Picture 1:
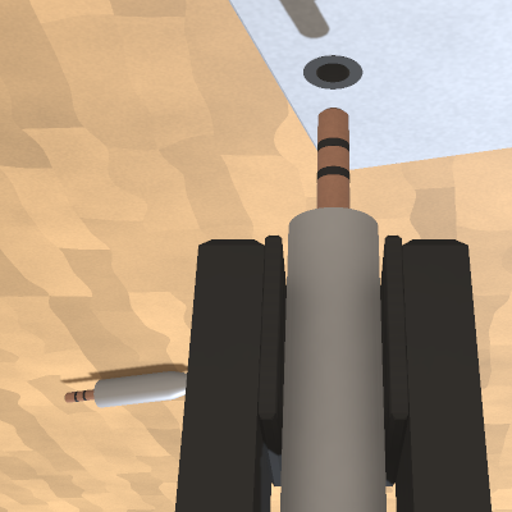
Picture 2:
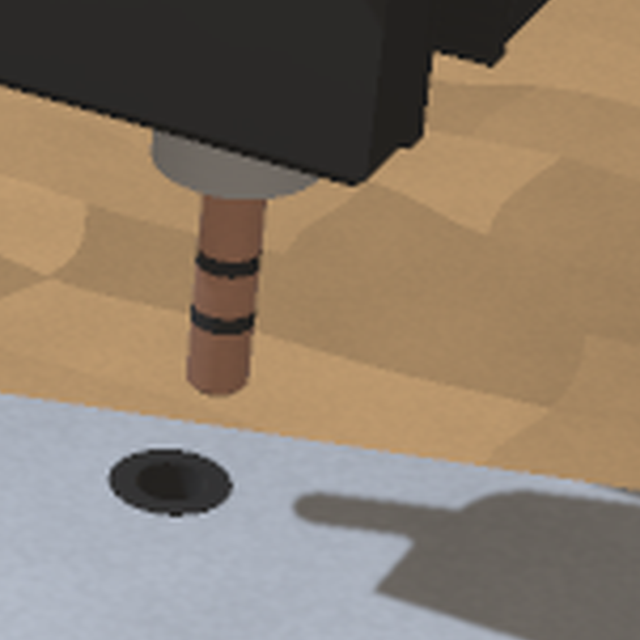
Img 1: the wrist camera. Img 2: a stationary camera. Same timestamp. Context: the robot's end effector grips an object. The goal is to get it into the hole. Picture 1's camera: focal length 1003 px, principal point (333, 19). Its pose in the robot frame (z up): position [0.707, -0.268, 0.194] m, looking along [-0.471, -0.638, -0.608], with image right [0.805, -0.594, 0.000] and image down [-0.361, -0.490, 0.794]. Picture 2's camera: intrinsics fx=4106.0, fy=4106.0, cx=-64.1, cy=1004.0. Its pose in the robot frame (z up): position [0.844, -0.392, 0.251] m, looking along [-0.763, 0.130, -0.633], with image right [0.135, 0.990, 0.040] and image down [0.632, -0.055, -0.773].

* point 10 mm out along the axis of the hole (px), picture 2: (184, 328)
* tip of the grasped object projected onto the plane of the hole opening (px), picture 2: (205, 494)
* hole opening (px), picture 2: (170, 482)
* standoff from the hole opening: 7.1 mm
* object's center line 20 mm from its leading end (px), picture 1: (333, 282)
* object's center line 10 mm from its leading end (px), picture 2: (231, 224)
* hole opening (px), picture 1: (332, 72)
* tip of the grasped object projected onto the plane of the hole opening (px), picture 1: (333, 61)
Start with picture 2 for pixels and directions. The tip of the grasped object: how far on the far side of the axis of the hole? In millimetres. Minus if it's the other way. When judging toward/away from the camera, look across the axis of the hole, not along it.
-0.9
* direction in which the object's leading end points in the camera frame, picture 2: [-0.04, 0.77, 0.63]
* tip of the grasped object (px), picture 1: (333, 113)
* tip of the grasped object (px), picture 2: (216, 385)
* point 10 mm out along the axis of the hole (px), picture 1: (332, 145)
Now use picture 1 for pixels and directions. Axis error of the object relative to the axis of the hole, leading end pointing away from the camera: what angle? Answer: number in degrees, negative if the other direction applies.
0
